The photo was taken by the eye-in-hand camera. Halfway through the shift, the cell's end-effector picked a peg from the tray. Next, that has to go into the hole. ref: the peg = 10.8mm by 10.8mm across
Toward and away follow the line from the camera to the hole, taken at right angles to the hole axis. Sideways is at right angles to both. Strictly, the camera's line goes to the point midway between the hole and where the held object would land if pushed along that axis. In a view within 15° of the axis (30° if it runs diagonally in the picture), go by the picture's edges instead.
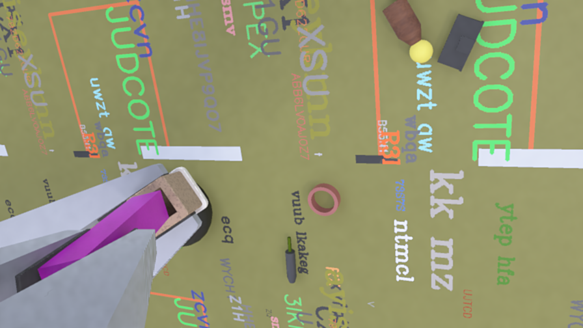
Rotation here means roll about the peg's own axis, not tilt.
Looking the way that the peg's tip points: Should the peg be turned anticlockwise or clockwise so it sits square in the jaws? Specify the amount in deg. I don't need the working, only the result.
12.9° clockwise

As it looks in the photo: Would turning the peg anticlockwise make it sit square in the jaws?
No

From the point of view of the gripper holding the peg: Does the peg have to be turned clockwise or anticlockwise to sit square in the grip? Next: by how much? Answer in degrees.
12.9° clockwise
